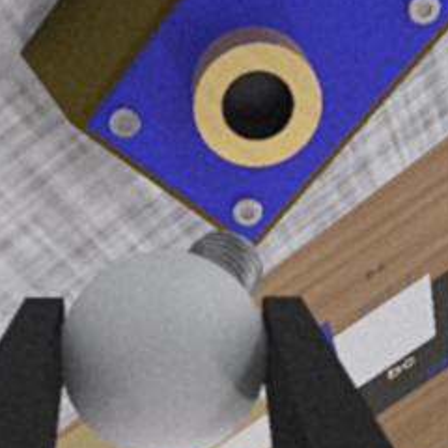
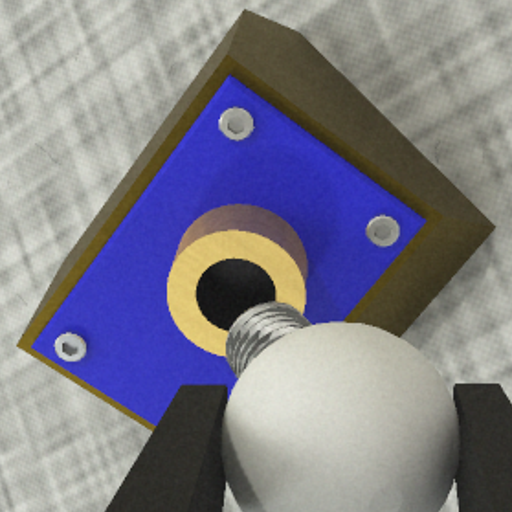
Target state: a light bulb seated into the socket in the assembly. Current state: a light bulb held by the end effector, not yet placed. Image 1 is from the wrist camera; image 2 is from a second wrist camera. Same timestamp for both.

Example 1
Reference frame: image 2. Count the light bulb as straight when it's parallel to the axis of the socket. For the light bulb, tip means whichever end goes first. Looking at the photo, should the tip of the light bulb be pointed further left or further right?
It should be pointed further right.
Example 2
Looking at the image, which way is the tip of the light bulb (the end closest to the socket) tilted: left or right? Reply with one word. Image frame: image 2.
left
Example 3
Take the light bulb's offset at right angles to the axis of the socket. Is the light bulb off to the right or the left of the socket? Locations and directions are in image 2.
It's off to the right.
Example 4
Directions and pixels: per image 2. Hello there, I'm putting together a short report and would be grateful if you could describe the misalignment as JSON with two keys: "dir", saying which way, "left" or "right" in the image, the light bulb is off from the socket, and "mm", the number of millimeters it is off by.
{"dir": "right", "mm": 5.6}
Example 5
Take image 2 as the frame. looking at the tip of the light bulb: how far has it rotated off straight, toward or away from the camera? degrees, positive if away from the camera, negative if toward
+4°
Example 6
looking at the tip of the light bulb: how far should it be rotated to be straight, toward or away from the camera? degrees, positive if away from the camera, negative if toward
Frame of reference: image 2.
-4°
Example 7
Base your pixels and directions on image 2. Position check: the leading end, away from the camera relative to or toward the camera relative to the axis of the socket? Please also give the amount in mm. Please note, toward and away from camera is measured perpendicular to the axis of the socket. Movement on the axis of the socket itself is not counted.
toward, 12.9 mm
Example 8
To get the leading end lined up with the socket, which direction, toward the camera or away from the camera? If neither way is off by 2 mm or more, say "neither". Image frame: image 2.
away
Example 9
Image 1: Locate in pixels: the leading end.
(226, 264)
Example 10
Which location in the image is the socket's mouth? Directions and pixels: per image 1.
(257, 106)
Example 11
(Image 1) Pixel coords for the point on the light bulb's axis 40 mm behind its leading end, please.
(126, 405)
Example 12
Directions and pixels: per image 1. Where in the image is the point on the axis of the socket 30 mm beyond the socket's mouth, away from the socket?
(273, 163)
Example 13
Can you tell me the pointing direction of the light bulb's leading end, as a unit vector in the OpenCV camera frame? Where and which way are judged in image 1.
[0.34, -0.41, 0.85]
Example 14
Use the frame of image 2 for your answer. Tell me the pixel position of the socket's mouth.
(236, 295)
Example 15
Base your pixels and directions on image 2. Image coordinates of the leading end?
(267, 342)
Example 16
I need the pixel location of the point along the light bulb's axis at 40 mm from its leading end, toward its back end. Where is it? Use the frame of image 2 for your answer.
(383, 499)
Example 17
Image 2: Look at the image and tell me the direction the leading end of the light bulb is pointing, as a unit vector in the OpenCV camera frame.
[-0.36, -0.40, 0.84]
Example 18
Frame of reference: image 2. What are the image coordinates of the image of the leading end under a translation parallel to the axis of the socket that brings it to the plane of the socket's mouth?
(281, 229)
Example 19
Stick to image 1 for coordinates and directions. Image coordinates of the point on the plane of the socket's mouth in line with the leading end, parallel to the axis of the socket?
(213, 167)
